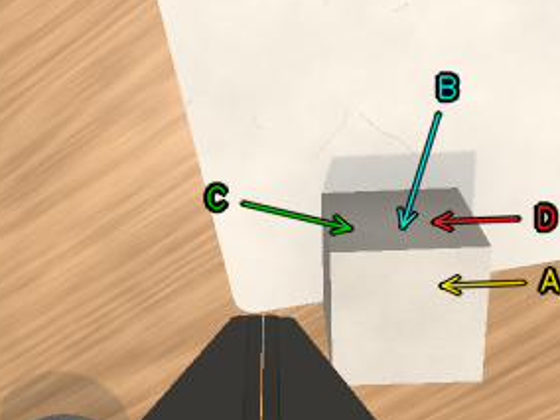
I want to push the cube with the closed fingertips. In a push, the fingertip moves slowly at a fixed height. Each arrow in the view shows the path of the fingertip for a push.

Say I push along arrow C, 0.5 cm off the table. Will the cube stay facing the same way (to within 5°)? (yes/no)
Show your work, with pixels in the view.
The push goes from (243, 203) to (349, 228).
In the view, it goes mostly right.
The center of mass is at (397, 282). Projected to the push's height, it's at (389, 255).
The push's line passes above the center of mass.
Pushing right, above the center of mass, turns it clockwise.
Answer: no
